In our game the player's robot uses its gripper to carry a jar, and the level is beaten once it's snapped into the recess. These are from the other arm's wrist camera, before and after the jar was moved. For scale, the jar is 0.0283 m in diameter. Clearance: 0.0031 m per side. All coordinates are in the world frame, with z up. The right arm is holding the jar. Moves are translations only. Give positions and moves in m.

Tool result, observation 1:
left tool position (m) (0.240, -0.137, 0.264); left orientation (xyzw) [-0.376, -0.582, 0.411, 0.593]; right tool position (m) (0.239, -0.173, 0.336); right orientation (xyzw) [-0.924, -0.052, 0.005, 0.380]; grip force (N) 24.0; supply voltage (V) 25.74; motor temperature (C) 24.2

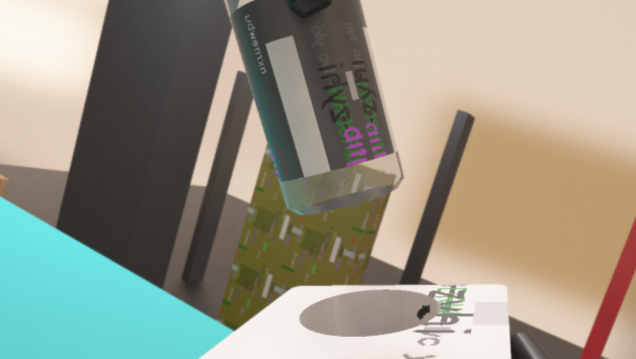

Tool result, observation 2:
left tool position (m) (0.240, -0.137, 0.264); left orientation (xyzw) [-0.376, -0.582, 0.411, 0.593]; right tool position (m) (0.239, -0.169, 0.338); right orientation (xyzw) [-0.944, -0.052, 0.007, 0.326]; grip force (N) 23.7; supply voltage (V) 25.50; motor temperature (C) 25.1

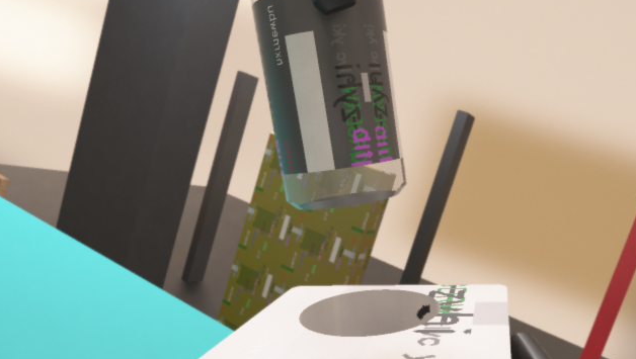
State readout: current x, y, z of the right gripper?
(0.239, -0.169, 0.338)
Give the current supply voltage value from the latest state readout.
25.50 V
